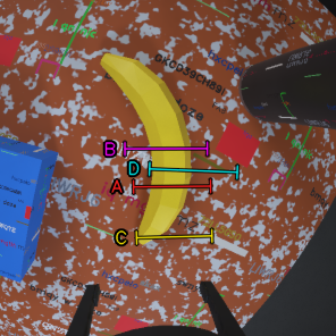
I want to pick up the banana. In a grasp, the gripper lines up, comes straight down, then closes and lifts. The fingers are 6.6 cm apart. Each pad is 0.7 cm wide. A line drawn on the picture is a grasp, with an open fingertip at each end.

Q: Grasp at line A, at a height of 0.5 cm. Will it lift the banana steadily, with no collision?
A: Yes.
